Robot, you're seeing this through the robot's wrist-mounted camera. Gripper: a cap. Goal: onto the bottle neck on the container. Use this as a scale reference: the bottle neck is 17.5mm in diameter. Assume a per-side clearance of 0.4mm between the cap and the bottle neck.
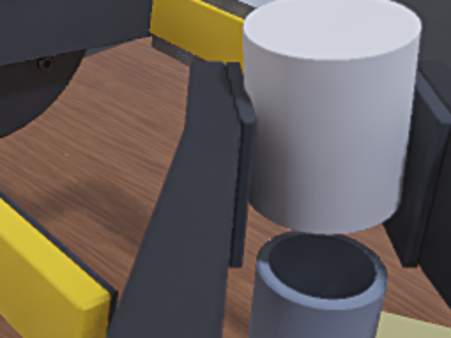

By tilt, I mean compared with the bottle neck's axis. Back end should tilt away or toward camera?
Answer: away
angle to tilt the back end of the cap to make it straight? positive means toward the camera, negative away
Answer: -2°
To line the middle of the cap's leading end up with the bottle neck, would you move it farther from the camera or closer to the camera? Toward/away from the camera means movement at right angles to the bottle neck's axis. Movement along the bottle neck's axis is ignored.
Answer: Closer
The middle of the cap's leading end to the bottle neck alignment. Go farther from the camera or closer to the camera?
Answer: Closer
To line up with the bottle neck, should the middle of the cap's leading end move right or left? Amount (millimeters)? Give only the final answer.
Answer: 1.6 mm right
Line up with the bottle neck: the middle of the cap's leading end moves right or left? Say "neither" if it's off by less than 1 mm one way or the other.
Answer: Right
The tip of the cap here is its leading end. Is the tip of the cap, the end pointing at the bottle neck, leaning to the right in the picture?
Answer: Yes
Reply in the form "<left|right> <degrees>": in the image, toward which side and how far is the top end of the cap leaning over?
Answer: left 5
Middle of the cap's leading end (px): x=321, y=190
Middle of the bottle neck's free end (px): x=321, y=265
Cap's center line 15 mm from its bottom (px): x=326, y=93
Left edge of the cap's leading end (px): x=245, y=184
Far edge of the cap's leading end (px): x=327, y=152
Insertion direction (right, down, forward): [0.01, 0.85, 0.52]
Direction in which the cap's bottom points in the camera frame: [0.10, 0.84, 0.53]
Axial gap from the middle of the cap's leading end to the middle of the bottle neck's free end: 7.7 mm
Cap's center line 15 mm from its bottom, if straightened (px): x=336, y=92
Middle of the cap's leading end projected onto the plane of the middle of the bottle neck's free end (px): x=314, y=236
